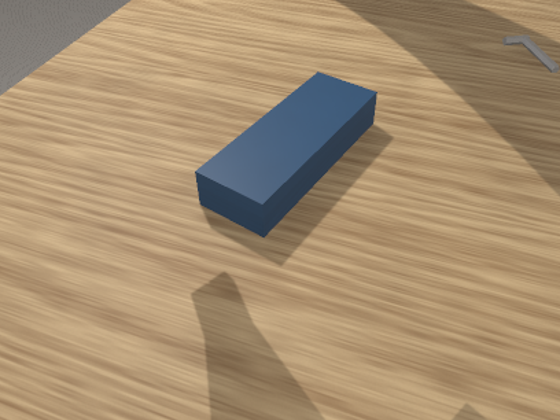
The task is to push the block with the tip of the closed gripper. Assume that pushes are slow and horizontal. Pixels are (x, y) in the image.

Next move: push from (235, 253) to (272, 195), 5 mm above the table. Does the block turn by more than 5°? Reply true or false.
false
